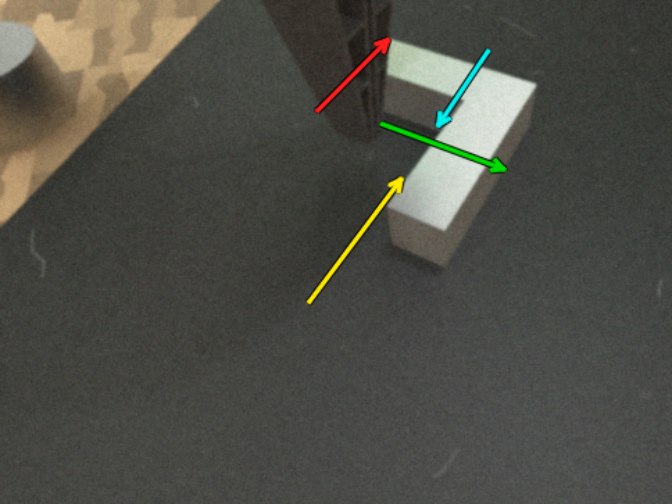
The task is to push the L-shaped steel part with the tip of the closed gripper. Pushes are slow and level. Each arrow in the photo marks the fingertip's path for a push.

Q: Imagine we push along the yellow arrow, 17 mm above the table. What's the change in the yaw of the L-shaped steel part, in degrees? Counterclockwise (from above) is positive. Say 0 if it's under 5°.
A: 0
